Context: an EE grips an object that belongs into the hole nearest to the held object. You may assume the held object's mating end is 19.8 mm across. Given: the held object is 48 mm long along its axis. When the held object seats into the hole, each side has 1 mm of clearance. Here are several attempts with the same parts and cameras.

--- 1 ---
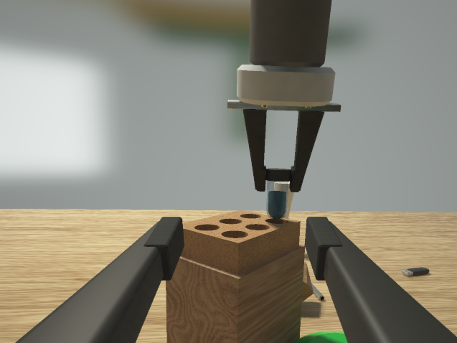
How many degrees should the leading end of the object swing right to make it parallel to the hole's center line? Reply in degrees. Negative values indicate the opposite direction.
0
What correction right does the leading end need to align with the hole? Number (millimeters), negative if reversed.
0.3
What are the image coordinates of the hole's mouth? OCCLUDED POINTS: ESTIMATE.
x=276, y=221
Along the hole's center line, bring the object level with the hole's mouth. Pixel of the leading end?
x=276, y=221
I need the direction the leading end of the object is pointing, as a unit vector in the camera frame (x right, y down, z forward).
[-0.03, 0.99, 0.16]

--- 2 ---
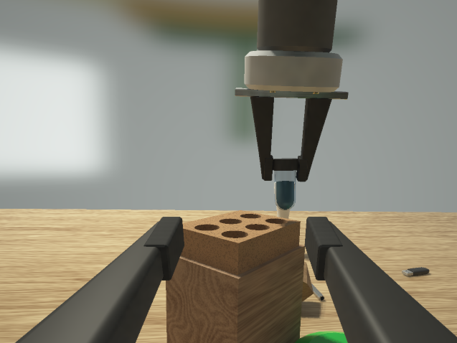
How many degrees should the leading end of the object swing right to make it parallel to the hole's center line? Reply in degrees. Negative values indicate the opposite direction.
-3
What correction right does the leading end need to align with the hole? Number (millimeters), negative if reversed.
-7.8
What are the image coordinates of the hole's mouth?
x=276, y=221
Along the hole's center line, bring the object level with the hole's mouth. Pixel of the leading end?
x=284, y=221
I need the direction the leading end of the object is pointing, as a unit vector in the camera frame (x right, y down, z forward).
[0.02, 0.99, 0.16]

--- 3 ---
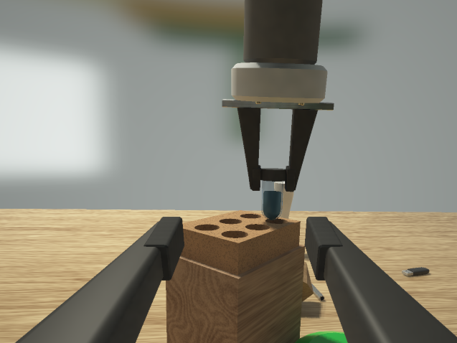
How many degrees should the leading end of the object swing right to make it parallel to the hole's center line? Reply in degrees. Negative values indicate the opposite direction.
0
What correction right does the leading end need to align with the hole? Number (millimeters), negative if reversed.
4.9
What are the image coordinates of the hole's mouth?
x=276, y=221
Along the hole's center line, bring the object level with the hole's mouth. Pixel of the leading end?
x=271, y=221
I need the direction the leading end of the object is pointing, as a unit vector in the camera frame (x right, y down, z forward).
[-0.03, 0.99, 0.16]

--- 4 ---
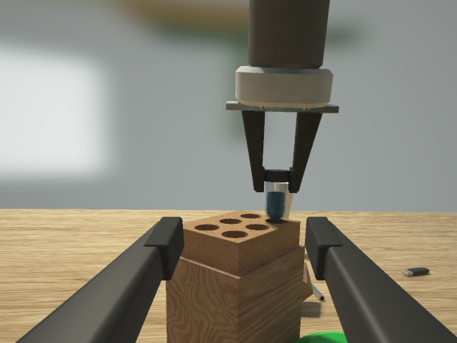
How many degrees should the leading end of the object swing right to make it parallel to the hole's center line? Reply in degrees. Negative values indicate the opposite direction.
0
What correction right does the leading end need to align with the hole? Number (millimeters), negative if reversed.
1.5
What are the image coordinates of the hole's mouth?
x=276, y=221
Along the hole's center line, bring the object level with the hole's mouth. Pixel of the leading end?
x=274, y=220
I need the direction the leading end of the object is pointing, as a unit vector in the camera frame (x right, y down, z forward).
[-0.03, 0.99, 0.16]

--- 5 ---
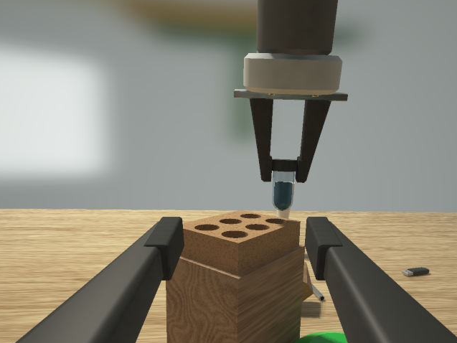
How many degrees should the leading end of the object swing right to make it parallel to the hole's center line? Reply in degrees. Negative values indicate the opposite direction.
0
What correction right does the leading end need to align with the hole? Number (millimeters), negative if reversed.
-4.9
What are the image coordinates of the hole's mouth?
x=276, y=221
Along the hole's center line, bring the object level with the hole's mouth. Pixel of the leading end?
x=281, y=220
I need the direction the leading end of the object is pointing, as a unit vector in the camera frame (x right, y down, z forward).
[-0.03, 0.99, 0.16]

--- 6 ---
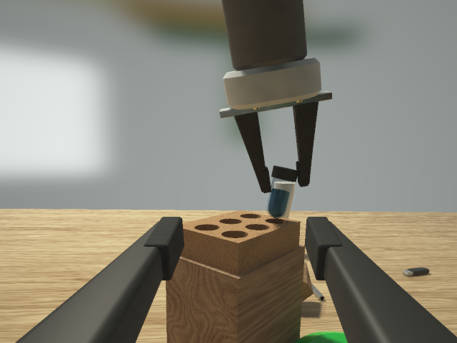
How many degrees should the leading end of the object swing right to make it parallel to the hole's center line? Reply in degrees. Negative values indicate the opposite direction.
10
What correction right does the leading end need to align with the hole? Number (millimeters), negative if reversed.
1.9
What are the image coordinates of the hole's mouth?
x=276, y=221
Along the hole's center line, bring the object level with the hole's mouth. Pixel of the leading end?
x=274, y=220
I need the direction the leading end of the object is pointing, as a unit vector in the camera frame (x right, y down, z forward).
[-0.21, 0.97, 0.16]
